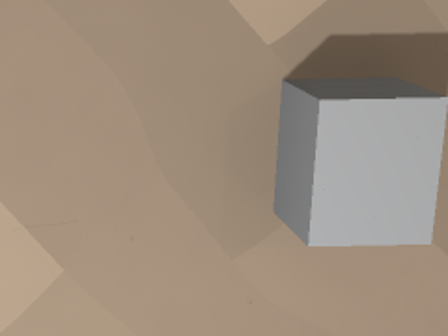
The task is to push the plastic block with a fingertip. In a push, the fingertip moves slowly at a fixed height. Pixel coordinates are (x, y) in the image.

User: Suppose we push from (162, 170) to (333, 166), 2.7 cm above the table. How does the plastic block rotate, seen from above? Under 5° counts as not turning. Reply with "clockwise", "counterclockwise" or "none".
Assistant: none
